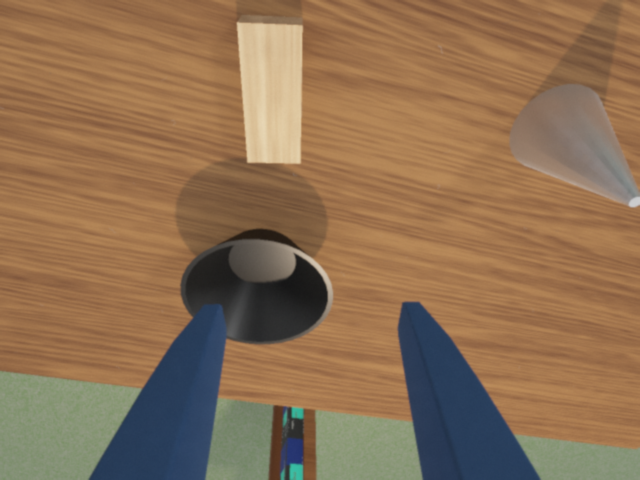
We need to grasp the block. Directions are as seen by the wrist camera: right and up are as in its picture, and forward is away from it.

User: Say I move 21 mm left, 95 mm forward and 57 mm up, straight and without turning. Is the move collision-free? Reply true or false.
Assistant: true

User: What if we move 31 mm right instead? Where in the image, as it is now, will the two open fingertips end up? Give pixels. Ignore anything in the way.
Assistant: (314, 317) and (489, 314)
